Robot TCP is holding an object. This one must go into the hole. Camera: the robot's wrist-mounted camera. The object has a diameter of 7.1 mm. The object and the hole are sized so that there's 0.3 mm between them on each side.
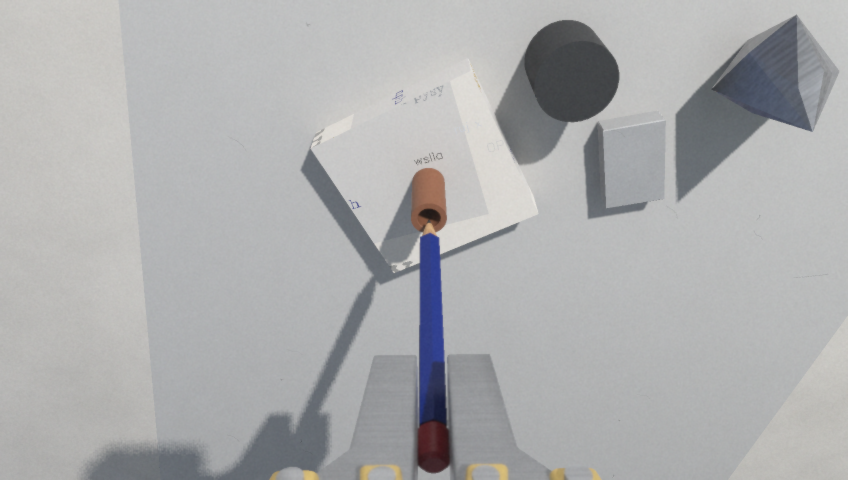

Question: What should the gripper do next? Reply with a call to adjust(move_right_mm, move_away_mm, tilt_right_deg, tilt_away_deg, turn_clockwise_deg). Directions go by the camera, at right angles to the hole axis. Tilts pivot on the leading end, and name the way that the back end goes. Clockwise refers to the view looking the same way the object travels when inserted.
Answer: adjust(0.0, 0.1, 0, 0, 0)
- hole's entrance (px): (428, 218)
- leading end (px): (429, 220)
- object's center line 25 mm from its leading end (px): (429, 265)
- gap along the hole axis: 0.13 cm
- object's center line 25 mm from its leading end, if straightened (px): (429, 265)
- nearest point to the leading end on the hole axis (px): (429, 220)
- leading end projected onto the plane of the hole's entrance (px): (428, 218)
